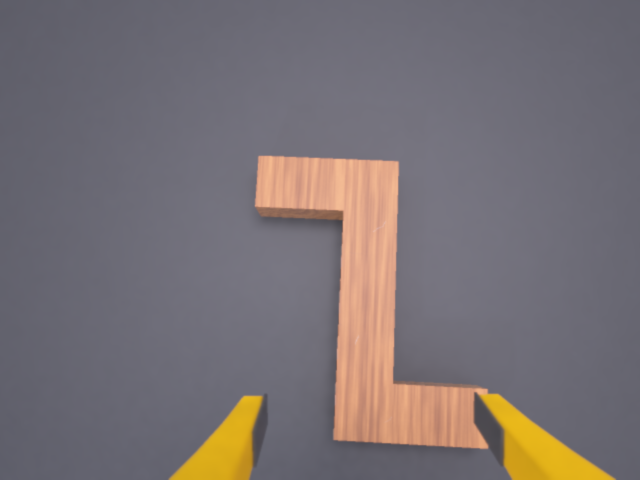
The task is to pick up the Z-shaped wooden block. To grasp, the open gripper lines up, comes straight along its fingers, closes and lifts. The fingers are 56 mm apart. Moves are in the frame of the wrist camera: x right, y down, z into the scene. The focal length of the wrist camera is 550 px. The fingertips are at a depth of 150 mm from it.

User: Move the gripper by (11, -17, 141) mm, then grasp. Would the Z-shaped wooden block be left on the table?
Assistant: No.

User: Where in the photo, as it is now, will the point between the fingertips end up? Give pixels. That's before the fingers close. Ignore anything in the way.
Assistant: (366, 293)

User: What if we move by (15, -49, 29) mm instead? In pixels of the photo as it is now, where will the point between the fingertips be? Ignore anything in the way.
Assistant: (409, 231)

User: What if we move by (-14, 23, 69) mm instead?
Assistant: (318, 411)

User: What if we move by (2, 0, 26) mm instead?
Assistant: (367, 383)

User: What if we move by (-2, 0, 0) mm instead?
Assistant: (364, 408)
